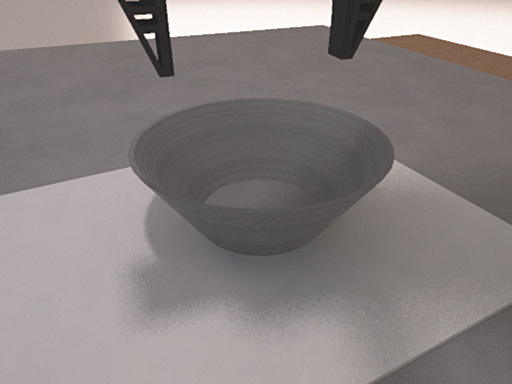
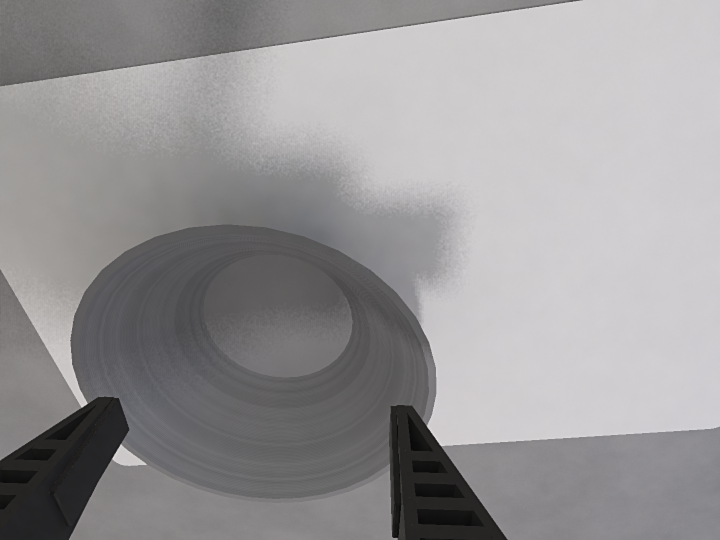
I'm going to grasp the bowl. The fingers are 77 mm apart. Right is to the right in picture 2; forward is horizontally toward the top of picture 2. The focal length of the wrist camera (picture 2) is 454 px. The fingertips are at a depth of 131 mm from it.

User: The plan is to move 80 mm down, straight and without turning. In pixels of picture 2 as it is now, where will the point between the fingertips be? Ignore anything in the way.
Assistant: (298, 278)

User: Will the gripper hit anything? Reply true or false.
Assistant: true
